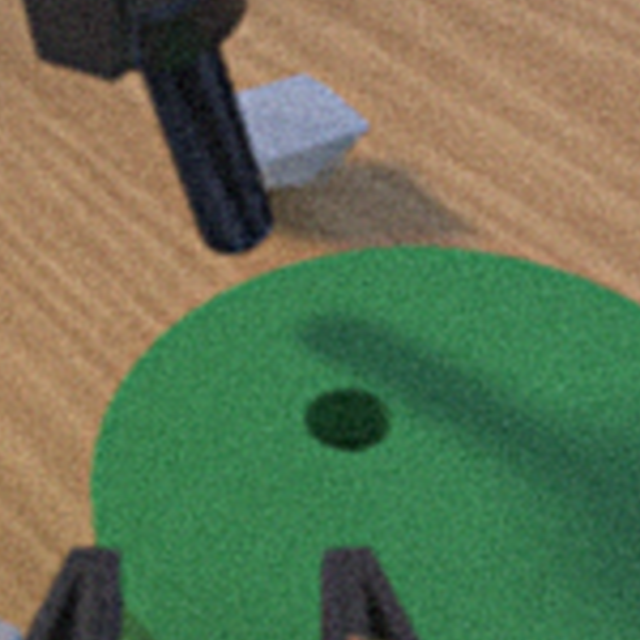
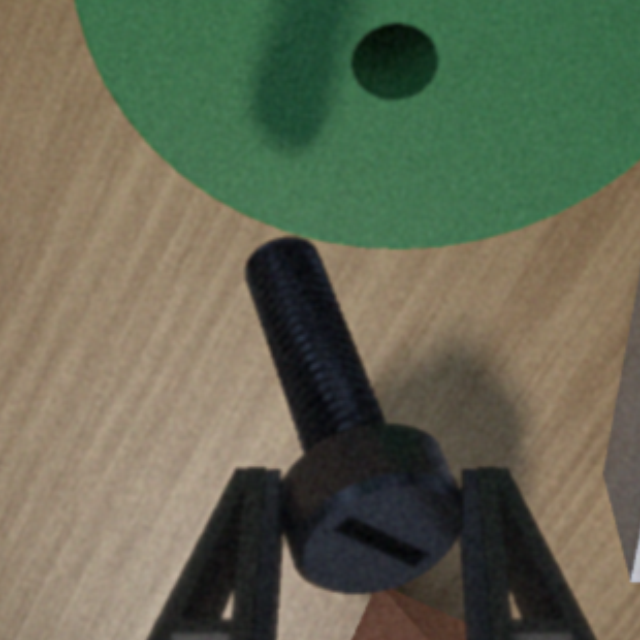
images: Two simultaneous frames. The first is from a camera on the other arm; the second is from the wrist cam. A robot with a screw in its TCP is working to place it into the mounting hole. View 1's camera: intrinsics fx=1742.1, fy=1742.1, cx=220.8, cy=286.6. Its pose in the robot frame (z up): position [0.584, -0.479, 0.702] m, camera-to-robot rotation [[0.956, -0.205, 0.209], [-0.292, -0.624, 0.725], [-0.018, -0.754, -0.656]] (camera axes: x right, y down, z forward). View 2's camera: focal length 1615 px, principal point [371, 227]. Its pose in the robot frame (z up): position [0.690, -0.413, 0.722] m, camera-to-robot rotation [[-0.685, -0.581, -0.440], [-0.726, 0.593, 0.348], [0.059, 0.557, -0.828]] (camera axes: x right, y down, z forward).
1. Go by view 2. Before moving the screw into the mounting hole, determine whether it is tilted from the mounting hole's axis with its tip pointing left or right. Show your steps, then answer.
Tip at [281, 264]
30 mm back along its center line: [365, 495]
If it were straight, that would be at [286, 473]
The difference has a component of 76.1 px right
At about 11.91 px/mm, that's 76.1 / 11.91 = 6.4 mm
Its back end leans asin(6.4 / 30) = 12° that way, so its tip points left
So: Left
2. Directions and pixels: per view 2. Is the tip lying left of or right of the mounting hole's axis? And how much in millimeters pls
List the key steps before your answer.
Tip at [281, 264], mounting hole at [395, 62]
Gap along the axis ≈ 9.0 mm
Pushed straight in, it lands at [280, 214]
Its miss has a component of 125.9 px left
Scale that way ≈ 9.99 px/mm
Offset = 125.9 / 9.99 = 12.6 mm
So: Left, 12.6 mm
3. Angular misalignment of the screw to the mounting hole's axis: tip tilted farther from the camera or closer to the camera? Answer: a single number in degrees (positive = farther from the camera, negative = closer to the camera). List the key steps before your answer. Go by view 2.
Tip at [281, 264]
30 mm back along its center line: [365, 495]
If it were straight, that would be at [286, 473]
The difference has a component of 37.0 px farther from the camera
At about 8.81 px/mm, that's 37.0 / 8.81 = 4.2 mm
Its back end leans asin(4.2 / 30) = 8° that way, so its tip points closer to the camera
So: -8
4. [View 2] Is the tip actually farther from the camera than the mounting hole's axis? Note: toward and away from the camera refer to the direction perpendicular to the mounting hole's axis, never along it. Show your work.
View 2: tip at [281, 264], mounting hole at [395, 62]
View 1: tip at [237, 228], mounting hole at [348, 419]
Let g be the gap along the axis, d the offset away from view 2's camera, and s the offset to the right in view 2
s ≈ -12.6 mm
In view 2 it looks 17.9 mm out along the axis: 0.48 g + 0.88 d + 0.07 s = 17.9
In view 1 it looks 18.5 mm out along the axis: 0.7 g + 0.22 d - 0.68 s = 18.5
Solving: g = 9.0 mm, d = 16.4 mm
So: Yes
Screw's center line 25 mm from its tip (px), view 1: [175, 44]
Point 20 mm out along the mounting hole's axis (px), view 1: [354, 259]
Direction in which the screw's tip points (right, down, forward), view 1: [0.23, 0.63, 0.74]
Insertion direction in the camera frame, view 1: [0.02, 0.75, 0.66]
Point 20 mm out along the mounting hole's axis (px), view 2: [411, 170]
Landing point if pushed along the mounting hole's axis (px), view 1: [238, 295]
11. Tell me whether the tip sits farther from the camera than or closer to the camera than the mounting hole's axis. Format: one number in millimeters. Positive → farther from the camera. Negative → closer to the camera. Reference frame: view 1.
17.7
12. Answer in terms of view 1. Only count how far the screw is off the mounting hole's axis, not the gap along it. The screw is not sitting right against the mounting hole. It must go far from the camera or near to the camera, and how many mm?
Near to the camera, by 17.7 mm.
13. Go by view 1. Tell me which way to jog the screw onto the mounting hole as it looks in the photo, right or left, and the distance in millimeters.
Right, 11.0 millimeters
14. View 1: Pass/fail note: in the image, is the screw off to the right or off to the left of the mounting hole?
Off to the left
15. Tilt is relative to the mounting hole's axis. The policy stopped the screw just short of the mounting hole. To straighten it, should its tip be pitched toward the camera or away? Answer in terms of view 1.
Its tip should be pitched toward the camera.
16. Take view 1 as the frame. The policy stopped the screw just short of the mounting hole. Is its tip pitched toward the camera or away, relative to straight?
Its tip is pitched away from the camera.
